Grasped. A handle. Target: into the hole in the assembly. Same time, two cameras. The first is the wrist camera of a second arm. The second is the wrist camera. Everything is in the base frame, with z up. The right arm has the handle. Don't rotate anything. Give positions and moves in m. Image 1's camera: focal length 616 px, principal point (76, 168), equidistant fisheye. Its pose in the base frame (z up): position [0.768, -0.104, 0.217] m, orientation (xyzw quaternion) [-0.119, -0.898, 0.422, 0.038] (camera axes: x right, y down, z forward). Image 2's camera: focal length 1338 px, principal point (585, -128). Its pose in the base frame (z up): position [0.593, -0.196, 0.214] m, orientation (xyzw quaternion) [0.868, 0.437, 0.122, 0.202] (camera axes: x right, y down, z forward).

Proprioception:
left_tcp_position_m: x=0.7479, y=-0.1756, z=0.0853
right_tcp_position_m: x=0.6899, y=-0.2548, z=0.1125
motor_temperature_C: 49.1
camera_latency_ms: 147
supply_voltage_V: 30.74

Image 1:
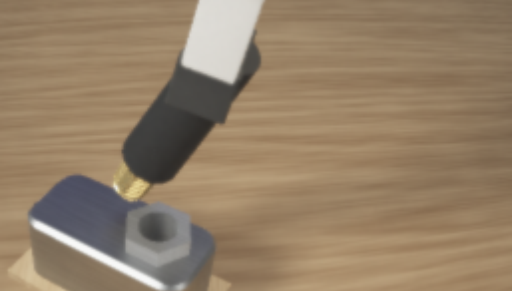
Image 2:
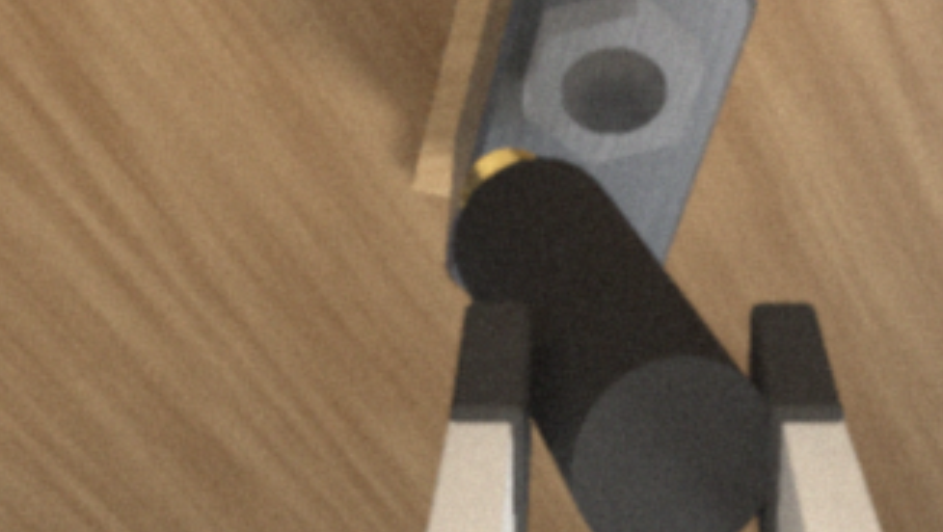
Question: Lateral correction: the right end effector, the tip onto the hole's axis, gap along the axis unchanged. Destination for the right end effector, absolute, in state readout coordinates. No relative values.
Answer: x=0.6857, y=-0.2313, z=0.1125
